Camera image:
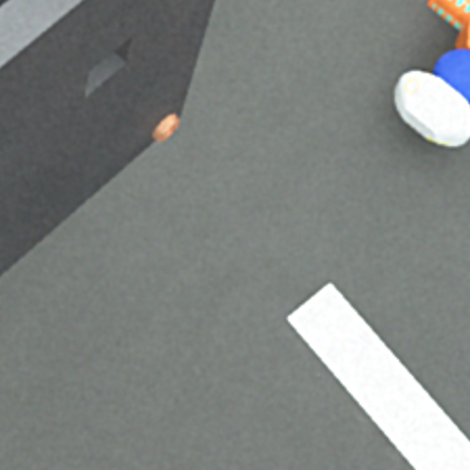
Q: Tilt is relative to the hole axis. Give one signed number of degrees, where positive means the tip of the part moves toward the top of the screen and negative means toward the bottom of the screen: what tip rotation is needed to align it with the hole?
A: -5
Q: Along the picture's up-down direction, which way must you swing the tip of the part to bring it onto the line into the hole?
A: Downward
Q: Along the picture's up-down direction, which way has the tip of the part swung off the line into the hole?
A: Upward
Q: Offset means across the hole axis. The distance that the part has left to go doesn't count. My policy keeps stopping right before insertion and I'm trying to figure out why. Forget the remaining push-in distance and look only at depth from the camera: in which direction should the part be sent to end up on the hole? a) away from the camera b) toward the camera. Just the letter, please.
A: a
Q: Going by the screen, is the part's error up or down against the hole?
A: The error is down on the screen.
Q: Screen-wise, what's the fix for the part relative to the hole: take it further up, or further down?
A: Take it further up on the screen.
